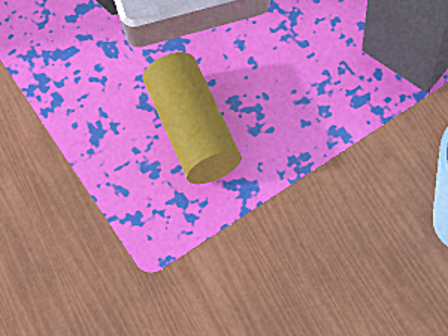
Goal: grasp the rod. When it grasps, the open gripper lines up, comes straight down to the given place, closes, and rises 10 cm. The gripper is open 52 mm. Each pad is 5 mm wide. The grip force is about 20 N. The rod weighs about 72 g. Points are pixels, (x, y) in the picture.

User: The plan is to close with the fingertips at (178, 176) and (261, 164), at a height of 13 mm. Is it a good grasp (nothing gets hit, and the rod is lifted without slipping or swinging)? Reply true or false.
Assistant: false
